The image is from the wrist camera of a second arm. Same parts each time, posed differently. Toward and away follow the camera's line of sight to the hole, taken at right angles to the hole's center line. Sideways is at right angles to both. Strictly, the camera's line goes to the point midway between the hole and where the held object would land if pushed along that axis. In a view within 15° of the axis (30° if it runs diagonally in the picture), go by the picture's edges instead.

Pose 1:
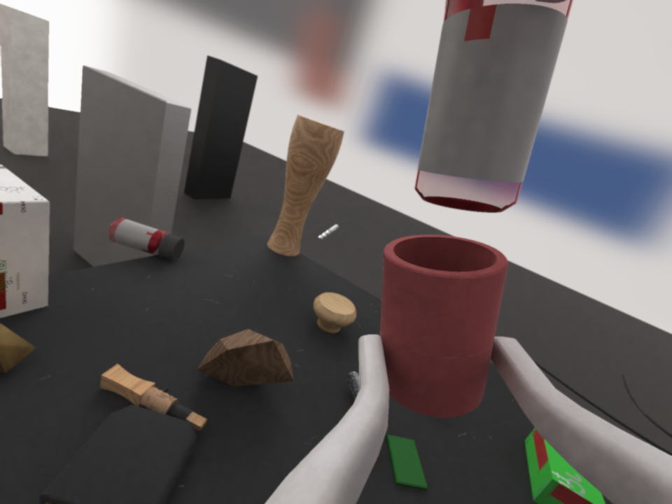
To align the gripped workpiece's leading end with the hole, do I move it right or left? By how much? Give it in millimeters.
left, 2.7 mm
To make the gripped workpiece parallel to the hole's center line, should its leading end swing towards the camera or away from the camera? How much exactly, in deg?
away, 3°

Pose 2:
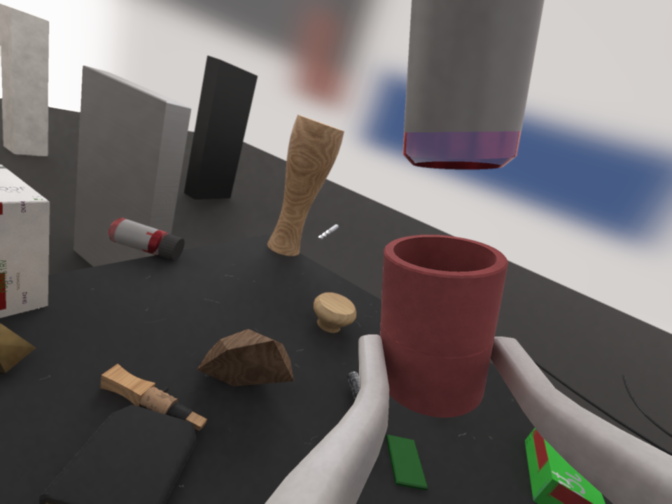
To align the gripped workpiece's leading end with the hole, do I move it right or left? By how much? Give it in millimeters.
left, 0.6 mm
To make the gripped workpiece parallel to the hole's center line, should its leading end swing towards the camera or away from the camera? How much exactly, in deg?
0°
